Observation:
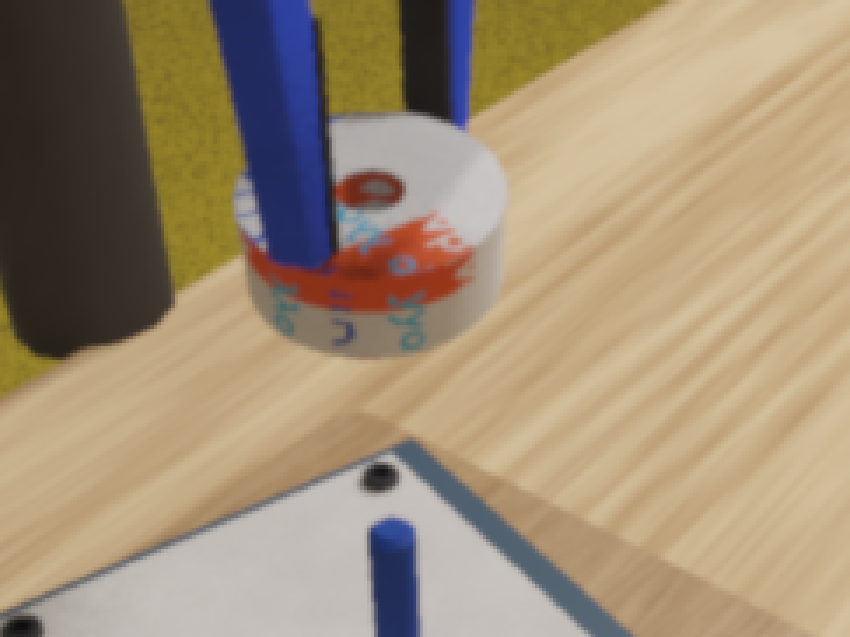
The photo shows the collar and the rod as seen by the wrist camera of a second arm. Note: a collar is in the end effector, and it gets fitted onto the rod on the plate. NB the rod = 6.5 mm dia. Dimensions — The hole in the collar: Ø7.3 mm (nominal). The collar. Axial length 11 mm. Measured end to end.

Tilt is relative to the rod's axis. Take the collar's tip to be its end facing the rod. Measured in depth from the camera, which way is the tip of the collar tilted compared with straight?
Away from the camera

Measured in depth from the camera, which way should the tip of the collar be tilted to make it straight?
Toward the camera
